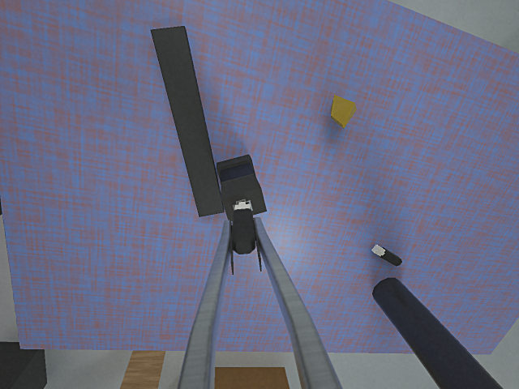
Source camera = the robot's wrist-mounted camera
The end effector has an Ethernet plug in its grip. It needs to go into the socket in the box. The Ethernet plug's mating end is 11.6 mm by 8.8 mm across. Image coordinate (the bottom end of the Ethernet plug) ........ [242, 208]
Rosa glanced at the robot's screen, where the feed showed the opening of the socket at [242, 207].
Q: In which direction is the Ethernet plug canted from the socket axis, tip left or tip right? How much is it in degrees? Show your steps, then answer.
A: Tip at [242, 208]
50 mm back along its center line: [243, 242]
If it were straight, that would be at [250, 242]
The difference has a component of 6.6 px left
At about 1.68 px/mm, that's 6.6 / 1.68 = 3.9 mm
Its back end leans asin(3.9 / 50) = 4° that way, so its tip points right
Answer: Right, 4 degrees

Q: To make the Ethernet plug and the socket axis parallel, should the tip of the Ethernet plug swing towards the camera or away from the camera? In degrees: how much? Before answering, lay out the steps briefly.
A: If it were straight, the Ethernet plug would be seen about 25° from end-on
It's seen about 25° from end-on
Its back end leans 25 - 25 = 0°
Answer: 0 degrees

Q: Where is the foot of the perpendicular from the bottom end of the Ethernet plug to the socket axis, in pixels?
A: [242, 208]

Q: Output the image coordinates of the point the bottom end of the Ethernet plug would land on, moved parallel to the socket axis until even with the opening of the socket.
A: [242, 207]

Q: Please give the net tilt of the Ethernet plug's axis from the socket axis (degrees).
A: 5 degrees
